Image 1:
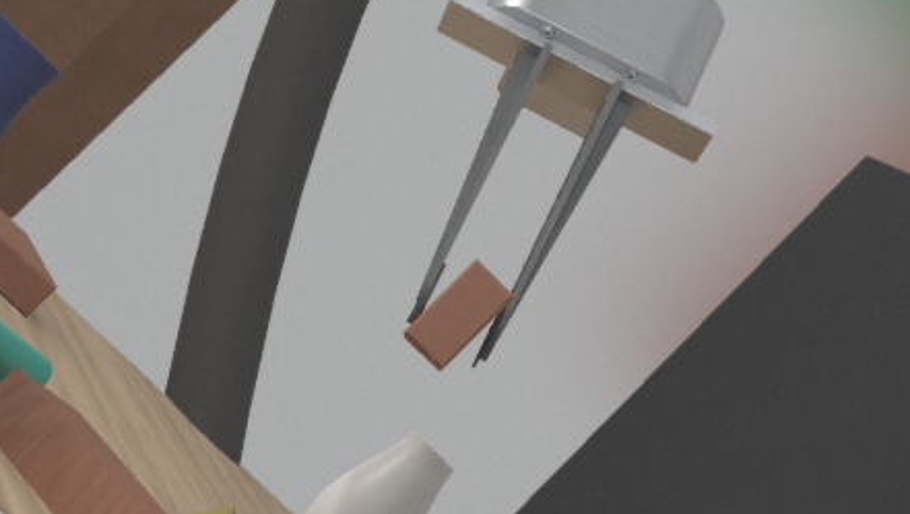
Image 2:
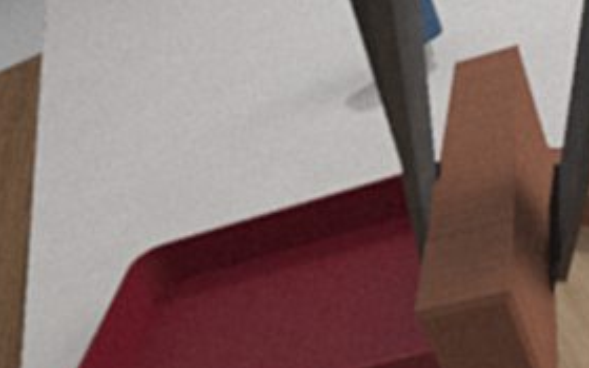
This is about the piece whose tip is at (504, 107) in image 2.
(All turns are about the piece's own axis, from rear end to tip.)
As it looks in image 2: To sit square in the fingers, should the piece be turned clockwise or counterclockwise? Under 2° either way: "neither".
clockwise

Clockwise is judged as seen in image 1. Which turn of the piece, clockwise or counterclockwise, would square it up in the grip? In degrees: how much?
counterclockwise, 18°

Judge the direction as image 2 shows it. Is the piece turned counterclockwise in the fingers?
yes
